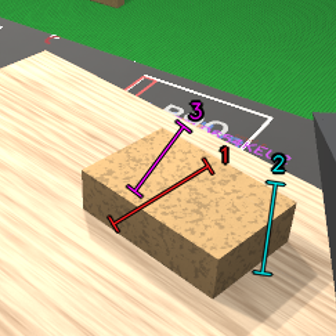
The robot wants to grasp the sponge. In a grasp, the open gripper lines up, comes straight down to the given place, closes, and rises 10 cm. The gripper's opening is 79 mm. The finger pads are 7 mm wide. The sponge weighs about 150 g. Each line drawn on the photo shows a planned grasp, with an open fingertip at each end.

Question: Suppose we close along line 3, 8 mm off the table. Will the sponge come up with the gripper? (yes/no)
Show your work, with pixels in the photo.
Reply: Open fingertips: (134, 191) and (183, 126)
Way in: a finger hits the sponge at (139, 166).
Answer: no
